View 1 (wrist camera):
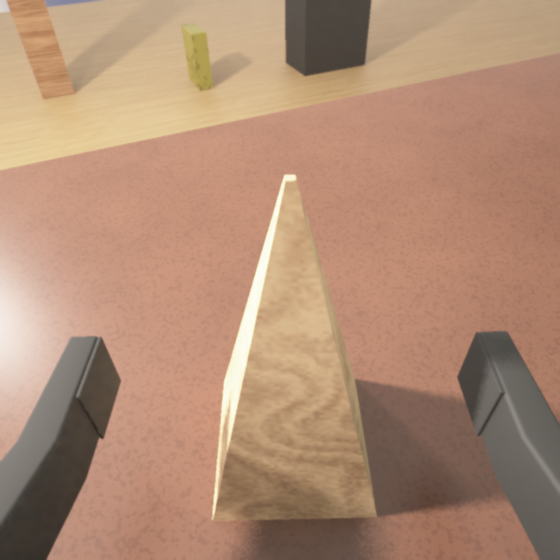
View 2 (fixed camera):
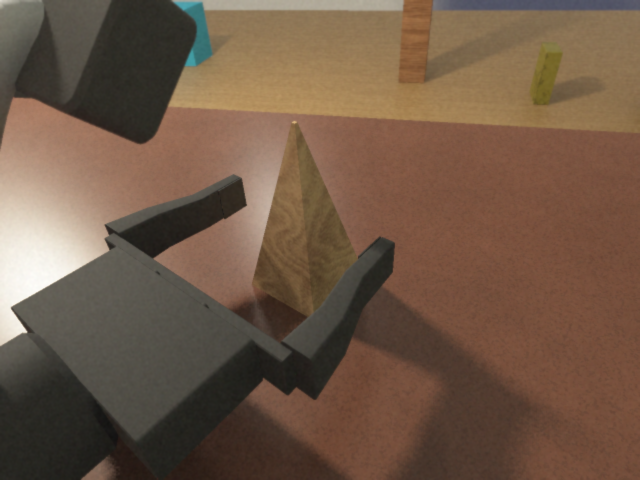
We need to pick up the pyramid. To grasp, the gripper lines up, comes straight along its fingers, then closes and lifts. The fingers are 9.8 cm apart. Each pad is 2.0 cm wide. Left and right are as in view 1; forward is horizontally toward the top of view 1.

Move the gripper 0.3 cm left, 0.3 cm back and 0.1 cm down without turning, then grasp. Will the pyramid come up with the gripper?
Yes.

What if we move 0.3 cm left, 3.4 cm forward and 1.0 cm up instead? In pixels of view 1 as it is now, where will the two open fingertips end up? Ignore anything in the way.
(122, 253) and (430, 248)
